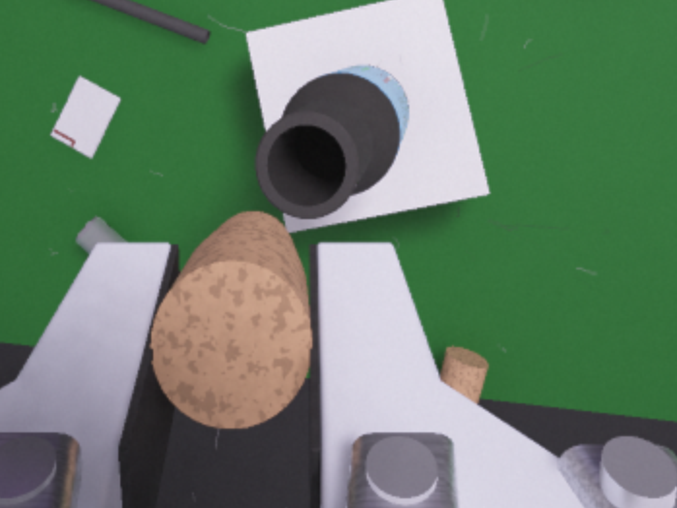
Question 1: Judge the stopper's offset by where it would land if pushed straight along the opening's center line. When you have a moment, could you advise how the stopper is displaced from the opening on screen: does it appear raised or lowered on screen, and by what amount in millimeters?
Lowered, 3.7 mm
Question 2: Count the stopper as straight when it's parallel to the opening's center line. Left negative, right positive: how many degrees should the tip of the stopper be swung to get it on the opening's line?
9°
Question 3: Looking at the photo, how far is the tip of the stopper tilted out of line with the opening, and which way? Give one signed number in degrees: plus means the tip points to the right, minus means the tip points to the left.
-9°
